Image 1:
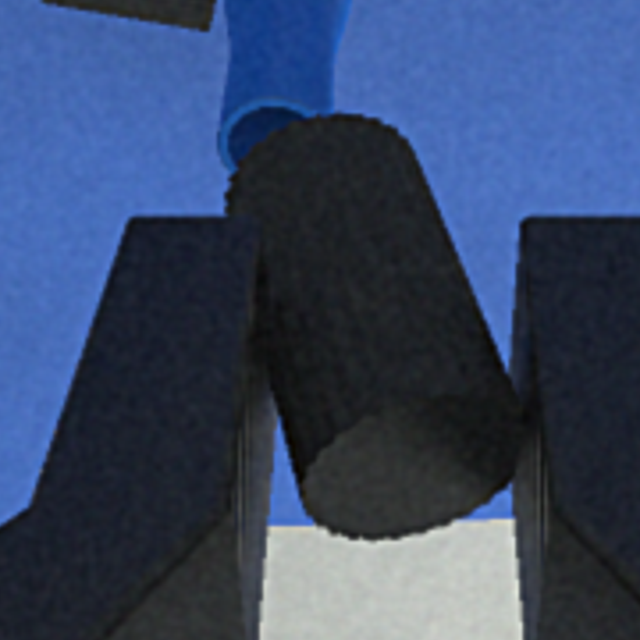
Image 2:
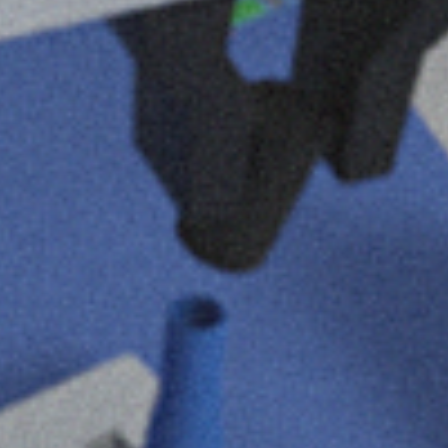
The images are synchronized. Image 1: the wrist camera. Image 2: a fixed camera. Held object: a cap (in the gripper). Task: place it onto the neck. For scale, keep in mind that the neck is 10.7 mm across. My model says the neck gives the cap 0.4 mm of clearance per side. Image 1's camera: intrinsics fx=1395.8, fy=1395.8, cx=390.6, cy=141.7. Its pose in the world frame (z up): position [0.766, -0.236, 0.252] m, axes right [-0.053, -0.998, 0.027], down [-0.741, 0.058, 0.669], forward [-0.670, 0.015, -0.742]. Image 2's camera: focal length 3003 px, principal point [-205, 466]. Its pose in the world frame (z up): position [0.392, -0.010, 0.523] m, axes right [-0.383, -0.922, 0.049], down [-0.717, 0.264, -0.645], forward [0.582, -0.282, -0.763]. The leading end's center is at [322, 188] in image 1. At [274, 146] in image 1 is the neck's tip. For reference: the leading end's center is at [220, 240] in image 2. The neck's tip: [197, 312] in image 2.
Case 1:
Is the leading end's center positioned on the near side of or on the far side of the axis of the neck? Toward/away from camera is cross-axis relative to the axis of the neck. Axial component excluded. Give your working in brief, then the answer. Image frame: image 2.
Image 2: leading end at [220, 240], neck at [197, 312]
Image 1: leading end at [322, 188], neck at [274, 146]
Let g be the gap along the axis, d the offset away from image 2's camera, and s the offset to the right in image 2
s ≈ 2.4 mm
In image 2 it looks 12.5 mm out along the axis: 0.78 g + 0.63 d = 12.5
In image 1 it looks 3.2 mm out along the axis: 0.56 g - 0.76 d + 0.32 s = 3.2
Solving: g = 11.7 mm, d = 5.4 mm
Final answer: Far side

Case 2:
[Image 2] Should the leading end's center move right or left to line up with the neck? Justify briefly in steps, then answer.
Leading end at [220, 240], neck at [197, 312]
Gap along the axis ≈ 11.7 mm
Pushed straight on, it lands at [214, 294]
Its miss has a component of 14.4 px right
Scale that way ≈ 5.95 px/mm
Offset = 14.4 / 5.95 = 2.4 mm
Final answer: Left

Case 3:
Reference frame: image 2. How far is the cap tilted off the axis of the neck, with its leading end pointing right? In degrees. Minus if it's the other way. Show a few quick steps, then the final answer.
Leading end at [220, 240]
20 mm back along its center line: [266, 151]
If it were straight, that would be at [231, 143]
The difference has a component of 35.7 px right
At about 6.2 px/mm, that's 35.7 / 6.2 = 5.8 mm
Its rear end leans asin(5.8 / 20) = 17° that way, so its leading end points left
Final answer: -17
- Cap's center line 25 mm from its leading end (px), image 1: [403, 427]
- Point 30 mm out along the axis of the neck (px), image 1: [254, 372]
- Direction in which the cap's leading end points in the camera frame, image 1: [-0.27, -0.66, 0.71]
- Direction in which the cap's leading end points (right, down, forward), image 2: [-0.28, 0.67, 0.69]
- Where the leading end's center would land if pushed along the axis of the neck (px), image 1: [325, 113]

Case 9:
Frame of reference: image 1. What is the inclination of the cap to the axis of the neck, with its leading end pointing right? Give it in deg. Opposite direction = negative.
-15

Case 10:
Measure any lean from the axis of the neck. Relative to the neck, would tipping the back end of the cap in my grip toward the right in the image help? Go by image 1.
No

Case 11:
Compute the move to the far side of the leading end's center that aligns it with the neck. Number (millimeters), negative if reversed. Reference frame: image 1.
3.9

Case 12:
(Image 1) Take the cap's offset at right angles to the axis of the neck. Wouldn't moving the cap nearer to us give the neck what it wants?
No

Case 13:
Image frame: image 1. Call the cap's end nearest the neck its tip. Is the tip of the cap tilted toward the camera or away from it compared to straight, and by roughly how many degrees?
Toward the camera, 8°

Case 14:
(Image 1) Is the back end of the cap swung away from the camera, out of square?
Yes
